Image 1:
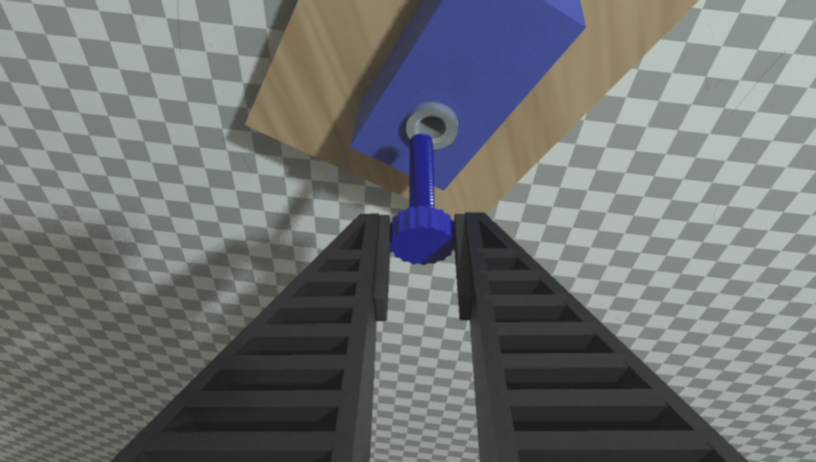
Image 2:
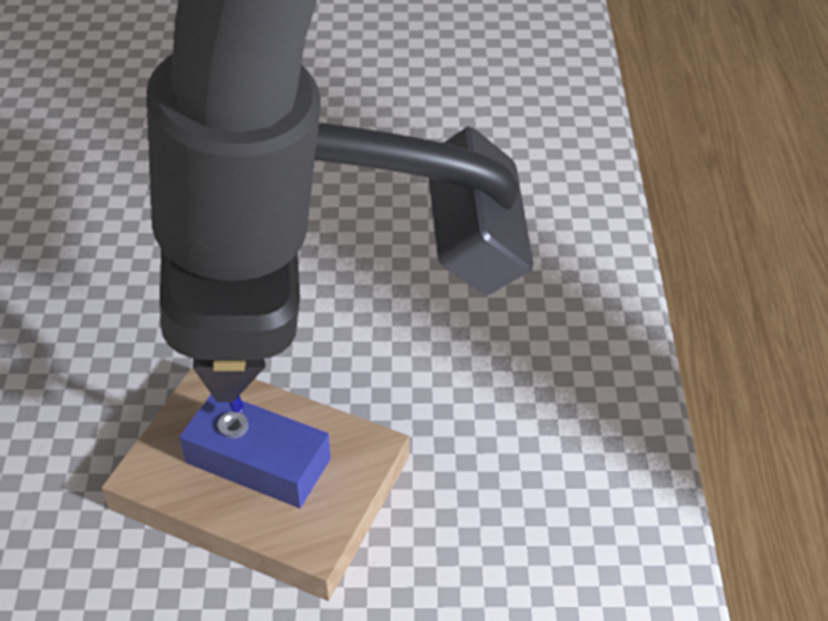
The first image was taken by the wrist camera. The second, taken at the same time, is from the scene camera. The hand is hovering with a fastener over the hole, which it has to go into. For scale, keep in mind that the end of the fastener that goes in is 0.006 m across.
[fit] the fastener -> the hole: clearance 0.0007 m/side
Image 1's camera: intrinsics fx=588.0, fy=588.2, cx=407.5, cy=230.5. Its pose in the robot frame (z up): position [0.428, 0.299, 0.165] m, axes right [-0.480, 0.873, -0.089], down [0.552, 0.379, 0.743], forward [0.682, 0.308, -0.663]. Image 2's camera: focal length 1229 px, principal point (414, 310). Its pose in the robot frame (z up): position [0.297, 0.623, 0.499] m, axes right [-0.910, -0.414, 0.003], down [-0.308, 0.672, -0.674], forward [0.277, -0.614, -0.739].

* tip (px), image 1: (421, 141)
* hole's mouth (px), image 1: (431, 129)
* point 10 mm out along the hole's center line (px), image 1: (429, 154)
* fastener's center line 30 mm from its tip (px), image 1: (422, 237)
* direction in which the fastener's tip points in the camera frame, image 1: [0.01, -0.80, 0.60]
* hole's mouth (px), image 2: (232, 423)
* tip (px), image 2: (237, 407)
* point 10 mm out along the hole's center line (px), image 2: (230, 410)
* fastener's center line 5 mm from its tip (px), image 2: (235, 402)
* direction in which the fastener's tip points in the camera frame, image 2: [0.07, 0.60, 0.79]
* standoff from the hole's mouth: 9 mm
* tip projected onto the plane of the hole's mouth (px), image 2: (239, 419)
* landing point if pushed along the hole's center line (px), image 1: (423, 119)
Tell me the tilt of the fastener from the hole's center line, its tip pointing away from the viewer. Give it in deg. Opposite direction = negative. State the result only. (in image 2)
4
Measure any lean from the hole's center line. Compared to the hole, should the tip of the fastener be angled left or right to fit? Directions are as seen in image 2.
Left.
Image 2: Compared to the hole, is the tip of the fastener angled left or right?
Right.
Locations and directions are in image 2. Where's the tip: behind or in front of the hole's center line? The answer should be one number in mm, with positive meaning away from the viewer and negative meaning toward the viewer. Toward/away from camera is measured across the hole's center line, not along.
2
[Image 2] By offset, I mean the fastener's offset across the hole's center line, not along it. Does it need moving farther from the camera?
No.
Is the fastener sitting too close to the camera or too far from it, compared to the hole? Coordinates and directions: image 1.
Too close
